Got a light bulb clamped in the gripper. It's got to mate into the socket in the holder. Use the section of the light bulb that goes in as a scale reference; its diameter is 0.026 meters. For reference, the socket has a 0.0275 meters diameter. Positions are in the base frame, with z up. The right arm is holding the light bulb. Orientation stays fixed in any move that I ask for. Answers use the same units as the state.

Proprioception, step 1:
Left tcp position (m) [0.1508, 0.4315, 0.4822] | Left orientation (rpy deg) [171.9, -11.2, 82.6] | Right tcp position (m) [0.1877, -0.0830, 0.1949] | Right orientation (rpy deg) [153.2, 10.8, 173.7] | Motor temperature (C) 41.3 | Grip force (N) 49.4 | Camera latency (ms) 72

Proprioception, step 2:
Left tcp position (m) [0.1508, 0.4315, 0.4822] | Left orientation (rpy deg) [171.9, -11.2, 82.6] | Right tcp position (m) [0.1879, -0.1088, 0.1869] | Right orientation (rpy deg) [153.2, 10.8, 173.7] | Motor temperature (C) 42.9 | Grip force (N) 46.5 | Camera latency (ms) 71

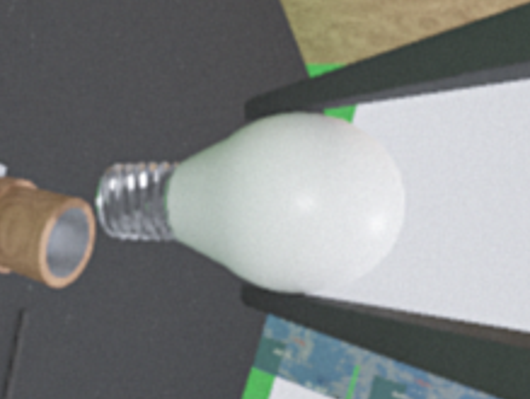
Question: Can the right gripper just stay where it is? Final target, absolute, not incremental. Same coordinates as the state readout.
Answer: [0.1879, -0.1088, 0.1869]
